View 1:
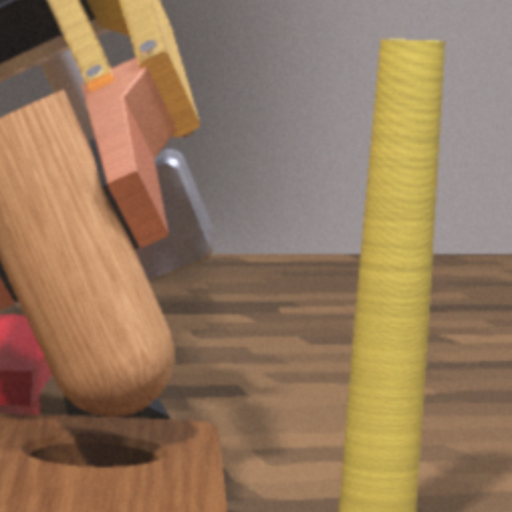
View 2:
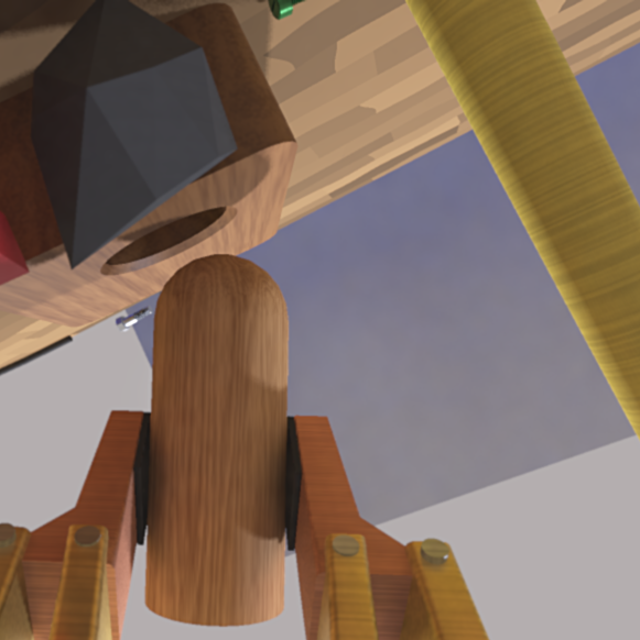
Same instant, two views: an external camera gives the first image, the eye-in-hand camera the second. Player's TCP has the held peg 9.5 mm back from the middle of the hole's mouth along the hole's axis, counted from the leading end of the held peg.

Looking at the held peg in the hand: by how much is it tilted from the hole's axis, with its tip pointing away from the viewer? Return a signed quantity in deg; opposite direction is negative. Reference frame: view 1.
-2
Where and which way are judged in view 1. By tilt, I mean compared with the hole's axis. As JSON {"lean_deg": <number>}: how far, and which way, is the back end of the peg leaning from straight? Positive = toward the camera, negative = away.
{"lean_deg": -2}
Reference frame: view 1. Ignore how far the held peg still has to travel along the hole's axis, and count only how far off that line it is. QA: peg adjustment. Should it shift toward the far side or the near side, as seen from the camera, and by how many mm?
Near side, 5 mm
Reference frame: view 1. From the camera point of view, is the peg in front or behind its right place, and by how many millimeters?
Behind, 5 mm
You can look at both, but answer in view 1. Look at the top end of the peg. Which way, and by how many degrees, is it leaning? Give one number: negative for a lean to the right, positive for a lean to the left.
+26°
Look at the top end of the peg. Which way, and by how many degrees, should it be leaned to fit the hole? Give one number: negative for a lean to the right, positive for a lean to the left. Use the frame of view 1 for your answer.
-26°
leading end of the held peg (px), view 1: (136, 410)
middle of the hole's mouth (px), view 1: (94, 449)
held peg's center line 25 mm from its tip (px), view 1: (96, 320)
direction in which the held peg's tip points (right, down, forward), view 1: [0.41, 0.89, 0.19]
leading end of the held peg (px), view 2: (222, 256)
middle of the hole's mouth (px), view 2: (169, 242)
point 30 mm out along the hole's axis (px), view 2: (220, 353)
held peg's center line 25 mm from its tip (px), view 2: (219, 361)
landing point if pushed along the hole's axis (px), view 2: (205, 220)
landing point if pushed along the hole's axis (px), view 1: (135, 446)
